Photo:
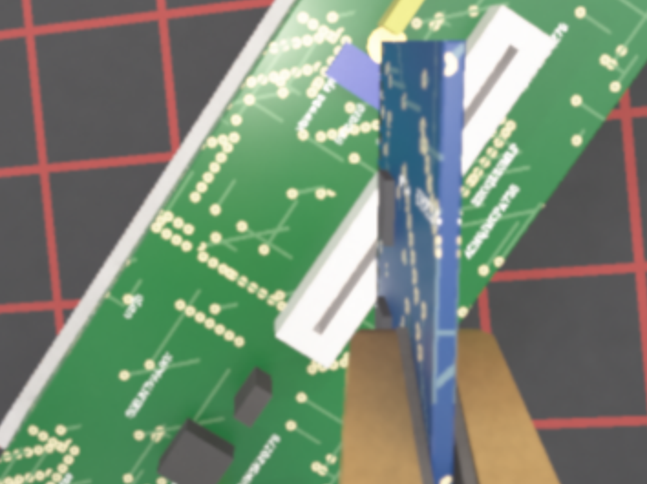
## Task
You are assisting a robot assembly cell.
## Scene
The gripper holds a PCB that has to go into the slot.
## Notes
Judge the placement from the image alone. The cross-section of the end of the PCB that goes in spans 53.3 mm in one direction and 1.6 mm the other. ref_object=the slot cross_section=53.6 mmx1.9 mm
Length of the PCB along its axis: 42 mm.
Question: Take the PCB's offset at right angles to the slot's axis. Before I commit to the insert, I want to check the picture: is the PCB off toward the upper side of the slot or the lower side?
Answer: It's off toward the lower side in the picture.
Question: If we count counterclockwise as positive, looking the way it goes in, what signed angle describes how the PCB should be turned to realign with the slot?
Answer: -33.1°
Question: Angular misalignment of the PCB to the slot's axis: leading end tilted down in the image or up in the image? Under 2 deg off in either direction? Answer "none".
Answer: none
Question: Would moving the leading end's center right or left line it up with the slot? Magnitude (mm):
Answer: right, 9 mm
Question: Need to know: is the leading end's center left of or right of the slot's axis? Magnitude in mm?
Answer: left, 9 mm
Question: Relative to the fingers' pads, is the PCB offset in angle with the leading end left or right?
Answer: right
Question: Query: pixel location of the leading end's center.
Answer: [382, 260]
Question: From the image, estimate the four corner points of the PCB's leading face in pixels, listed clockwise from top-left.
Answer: [379, 45], [393, 45], [384, 462], [371, 462]
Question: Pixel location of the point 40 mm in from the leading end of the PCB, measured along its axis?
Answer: [439, 400]
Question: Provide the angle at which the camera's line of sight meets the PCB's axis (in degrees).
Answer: 16.1 deg
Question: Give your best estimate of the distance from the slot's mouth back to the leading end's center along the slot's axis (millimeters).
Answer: 28 mm
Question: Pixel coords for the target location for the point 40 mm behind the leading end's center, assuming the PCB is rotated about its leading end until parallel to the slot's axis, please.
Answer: [465, 413]
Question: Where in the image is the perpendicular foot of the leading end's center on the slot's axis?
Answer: [456, 240]
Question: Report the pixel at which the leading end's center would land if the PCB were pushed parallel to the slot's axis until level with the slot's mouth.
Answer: [354, 209]
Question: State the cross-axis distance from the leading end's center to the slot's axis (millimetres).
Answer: 9 mm
